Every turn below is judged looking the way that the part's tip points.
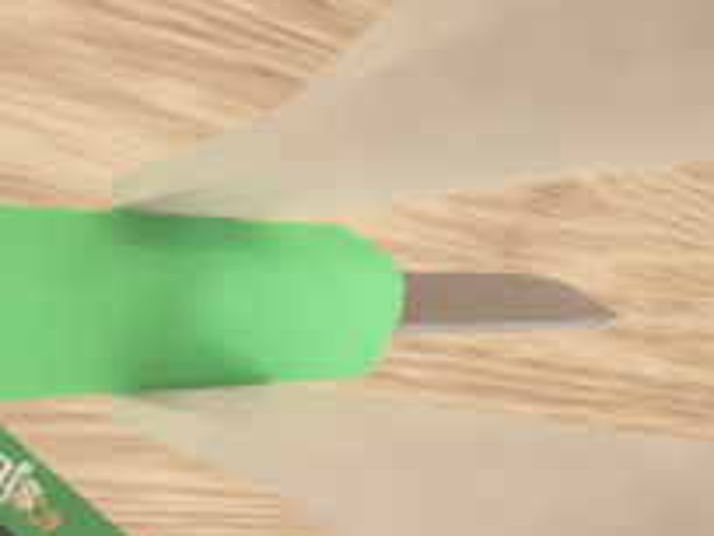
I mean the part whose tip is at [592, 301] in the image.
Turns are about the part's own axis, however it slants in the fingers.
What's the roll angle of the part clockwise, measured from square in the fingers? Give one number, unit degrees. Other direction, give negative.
+28.2
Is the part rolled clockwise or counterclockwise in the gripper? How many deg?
clockwise, 28.2 degrees
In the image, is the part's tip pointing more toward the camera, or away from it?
away
